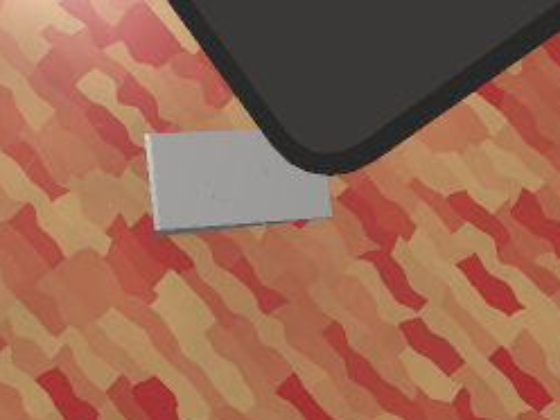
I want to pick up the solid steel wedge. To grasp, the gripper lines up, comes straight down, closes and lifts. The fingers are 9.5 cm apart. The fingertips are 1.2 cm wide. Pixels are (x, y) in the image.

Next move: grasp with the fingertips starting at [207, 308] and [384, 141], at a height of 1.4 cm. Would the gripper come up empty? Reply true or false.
true
